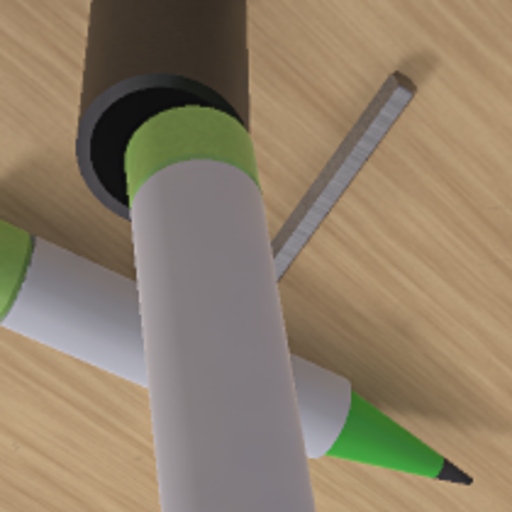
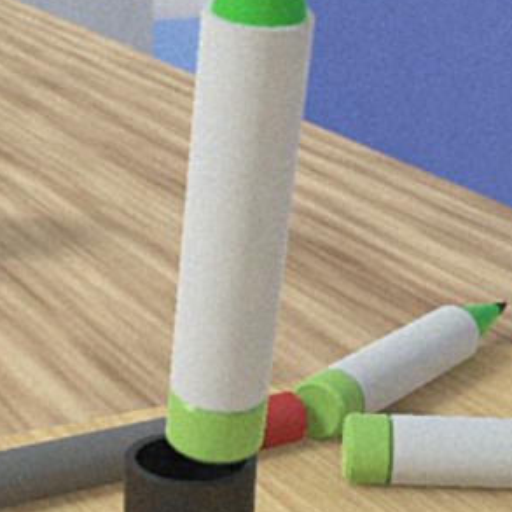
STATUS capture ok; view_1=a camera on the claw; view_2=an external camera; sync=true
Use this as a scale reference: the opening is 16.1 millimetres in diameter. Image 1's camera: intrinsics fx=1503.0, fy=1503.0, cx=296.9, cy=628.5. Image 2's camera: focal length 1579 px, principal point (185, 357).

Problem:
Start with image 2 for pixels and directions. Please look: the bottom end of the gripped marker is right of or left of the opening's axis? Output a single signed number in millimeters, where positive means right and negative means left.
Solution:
3

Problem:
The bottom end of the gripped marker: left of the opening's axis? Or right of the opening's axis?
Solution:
right

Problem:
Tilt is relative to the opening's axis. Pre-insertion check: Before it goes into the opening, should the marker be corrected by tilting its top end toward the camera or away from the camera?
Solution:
Its top end should be tilted 9° away from the camera.

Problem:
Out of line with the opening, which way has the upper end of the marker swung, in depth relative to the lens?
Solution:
Toward the lens

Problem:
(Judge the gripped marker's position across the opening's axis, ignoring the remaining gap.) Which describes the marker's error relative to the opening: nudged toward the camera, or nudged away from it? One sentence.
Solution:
It's nudged away from the camera.

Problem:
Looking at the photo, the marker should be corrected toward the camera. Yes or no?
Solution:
Yes

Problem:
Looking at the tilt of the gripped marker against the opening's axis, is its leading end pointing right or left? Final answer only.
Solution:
left

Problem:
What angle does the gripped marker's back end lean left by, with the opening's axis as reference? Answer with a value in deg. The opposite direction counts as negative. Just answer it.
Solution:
-3
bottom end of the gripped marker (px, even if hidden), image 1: (189, 153)
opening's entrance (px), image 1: (163, 154)
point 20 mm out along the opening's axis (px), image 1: (159, 265)
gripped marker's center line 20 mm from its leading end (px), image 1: (207, 287)
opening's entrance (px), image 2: (190, 457)
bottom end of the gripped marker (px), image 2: (213, 440)
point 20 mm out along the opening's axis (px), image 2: (194, 327)
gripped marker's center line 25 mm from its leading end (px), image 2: (229, 286)
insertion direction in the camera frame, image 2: [-0.02, 0.93, 0.36]
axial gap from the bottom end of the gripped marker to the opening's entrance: 3 mm
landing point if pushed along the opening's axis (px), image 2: (213, 456)
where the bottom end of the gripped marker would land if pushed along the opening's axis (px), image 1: (189, 141)

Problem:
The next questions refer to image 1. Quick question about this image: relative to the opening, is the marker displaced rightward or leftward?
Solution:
It's displaced rightward.

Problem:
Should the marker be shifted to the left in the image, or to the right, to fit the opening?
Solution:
It should be shifted to the left.

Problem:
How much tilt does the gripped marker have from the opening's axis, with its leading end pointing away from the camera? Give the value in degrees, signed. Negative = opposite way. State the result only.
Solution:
-7

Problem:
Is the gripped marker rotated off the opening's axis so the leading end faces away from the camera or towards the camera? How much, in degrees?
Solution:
7° towards
